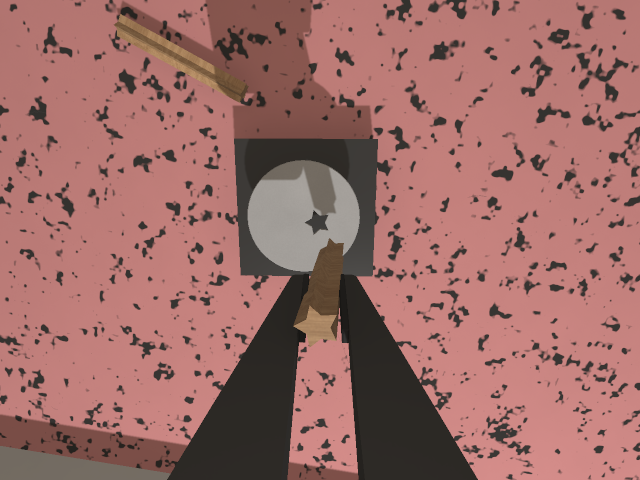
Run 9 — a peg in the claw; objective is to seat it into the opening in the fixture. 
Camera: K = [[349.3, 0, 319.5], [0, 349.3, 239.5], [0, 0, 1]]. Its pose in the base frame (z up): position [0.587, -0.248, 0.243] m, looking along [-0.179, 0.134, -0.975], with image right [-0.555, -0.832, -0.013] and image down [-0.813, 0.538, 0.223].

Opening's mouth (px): (317, 222)
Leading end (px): (333, 250)
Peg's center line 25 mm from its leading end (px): (330, 263)
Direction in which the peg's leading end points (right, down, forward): [0.09, -0.23, 0.97]
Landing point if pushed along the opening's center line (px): (332, 241)

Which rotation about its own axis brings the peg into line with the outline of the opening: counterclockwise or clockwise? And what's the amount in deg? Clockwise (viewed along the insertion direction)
0°

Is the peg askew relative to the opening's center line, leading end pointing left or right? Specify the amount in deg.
4° right

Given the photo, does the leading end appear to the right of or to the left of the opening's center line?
Right

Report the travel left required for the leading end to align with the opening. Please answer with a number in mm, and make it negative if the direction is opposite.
8.8

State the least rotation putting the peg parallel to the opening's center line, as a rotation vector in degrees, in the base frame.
[4, -2, 0]

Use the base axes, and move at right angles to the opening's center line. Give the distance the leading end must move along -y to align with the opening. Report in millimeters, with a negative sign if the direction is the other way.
-0.9

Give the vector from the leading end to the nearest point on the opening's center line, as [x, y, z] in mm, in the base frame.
[14.5, 0.9, 0.0]

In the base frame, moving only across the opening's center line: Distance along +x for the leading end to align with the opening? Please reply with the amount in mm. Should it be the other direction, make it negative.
14.5

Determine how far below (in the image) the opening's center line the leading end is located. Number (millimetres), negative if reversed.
11.5

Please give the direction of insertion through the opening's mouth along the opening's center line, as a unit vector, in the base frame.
[0.00, 0.00, -1.00]
